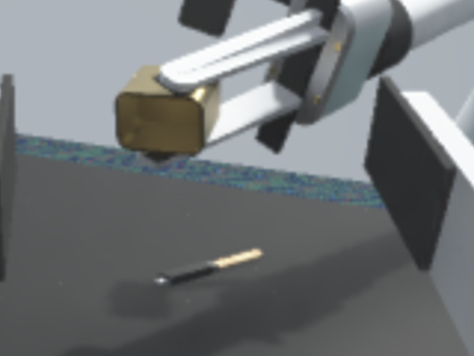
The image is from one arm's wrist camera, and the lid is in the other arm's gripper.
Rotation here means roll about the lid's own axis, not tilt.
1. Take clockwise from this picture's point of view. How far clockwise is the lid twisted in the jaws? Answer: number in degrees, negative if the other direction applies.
-19
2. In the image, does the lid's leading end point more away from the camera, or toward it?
Toward
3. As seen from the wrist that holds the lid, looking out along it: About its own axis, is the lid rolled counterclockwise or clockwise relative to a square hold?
Clockwise
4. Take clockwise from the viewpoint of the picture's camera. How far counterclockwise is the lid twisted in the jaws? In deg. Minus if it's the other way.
19
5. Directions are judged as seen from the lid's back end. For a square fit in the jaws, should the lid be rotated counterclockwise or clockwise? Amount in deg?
Counterclockwise, 19°
